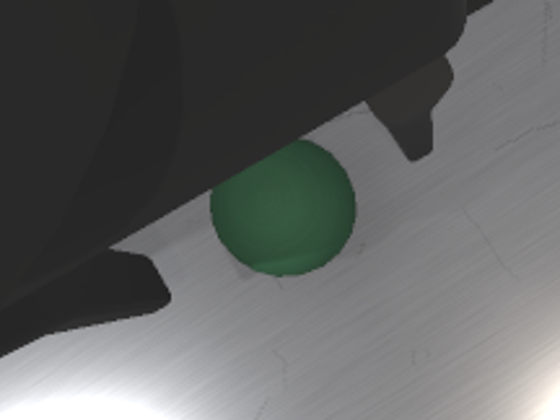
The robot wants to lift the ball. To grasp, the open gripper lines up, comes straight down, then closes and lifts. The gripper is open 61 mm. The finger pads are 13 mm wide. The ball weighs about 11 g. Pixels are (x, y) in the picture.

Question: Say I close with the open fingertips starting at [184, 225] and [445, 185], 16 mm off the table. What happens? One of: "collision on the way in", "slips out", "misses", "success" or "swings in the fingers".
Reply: success
